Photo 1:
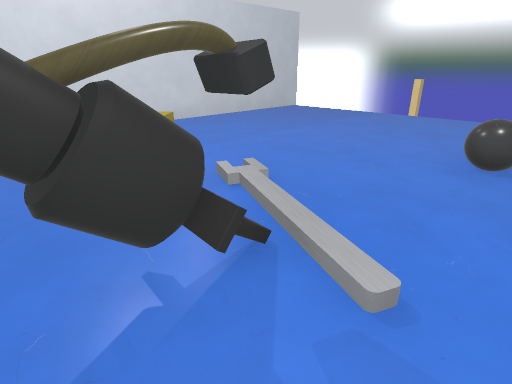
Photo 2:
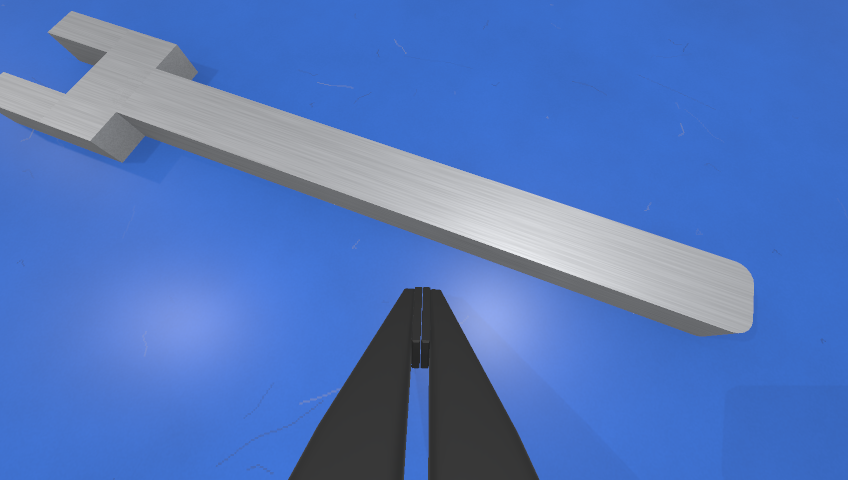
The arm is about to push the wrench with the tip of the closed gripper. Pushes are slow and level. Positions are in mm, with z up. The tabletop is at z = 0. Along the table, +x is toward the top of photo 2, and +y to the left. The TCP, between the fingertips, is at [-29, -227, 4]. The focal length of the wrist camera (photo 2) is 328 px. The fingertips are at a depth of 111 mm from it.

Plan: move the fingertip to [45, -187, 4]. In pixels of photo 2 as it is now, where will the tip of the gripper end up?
[325, 121]

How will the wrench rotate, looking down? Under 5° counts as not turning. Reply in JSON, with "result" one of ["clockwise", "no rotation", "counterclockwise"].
{"result": "counterclockwise"}
